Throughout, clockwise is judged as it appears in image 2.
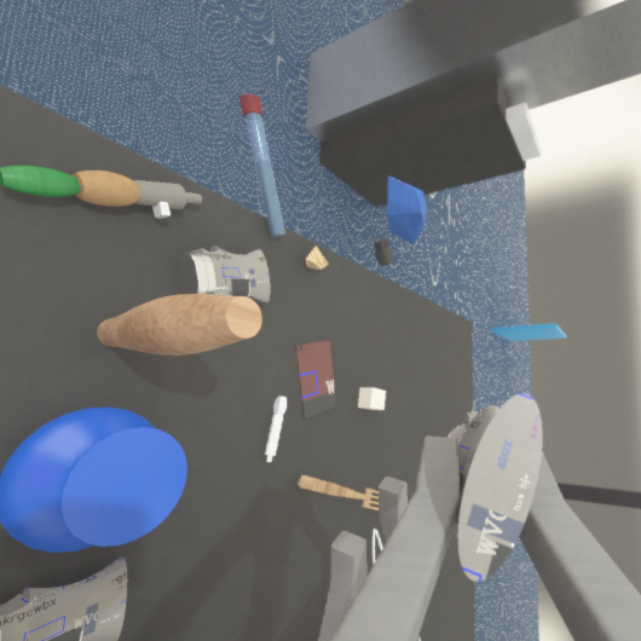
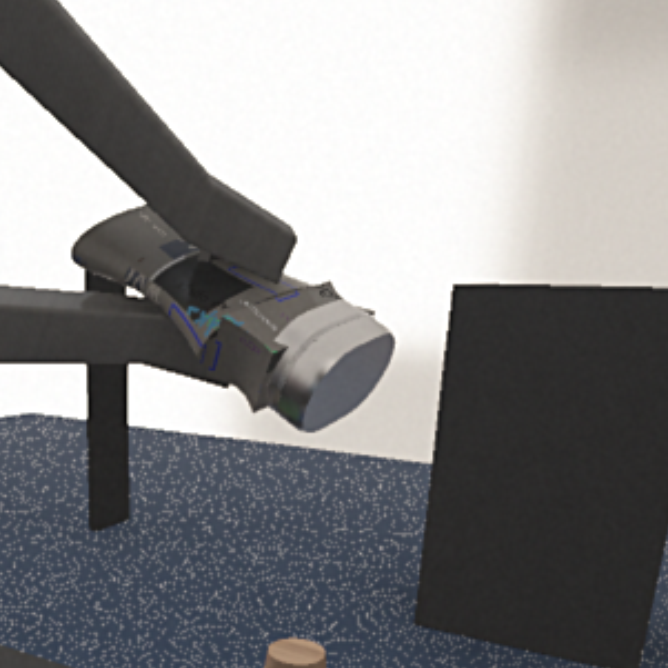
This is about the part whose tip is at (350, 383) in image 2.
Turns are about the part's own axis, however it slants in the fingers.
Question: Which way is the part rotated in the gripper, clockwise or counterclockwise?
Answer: counterclockwise
